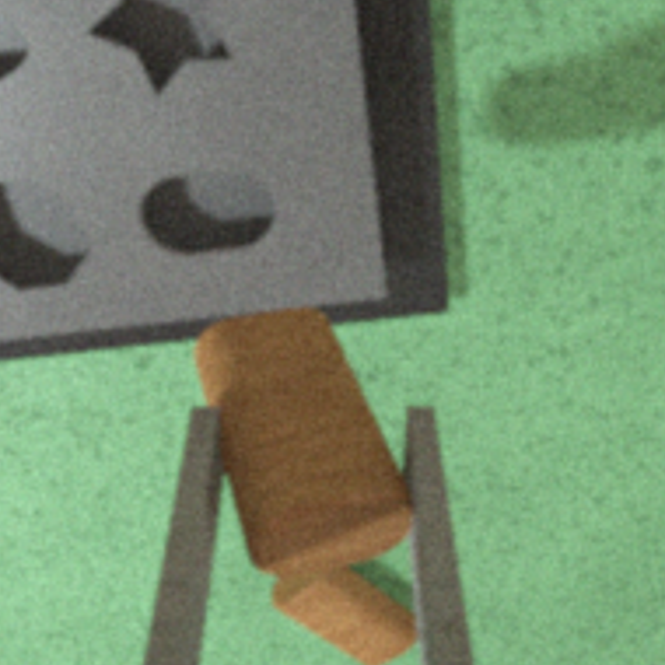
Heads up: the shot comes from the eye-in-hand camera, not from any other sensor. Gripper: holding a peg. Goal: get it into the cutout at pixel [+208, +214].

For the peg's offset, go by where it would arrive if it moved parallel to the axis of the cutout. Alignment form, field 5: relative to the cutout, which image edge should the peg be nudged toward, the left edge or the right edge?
Left edge
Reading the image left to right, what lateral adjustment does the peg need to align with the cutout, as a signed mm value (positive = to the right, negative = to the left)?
-16.0 mm
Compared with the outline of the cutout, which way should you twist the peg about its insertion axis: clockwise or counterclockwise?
Twist it counterclockwise.
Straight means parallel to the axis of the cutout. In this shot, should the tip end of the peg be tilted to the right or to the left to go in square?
It should be tilted to the right.
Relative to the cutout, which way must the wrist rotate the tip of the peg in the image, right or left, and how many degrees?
Right, 17 degrees
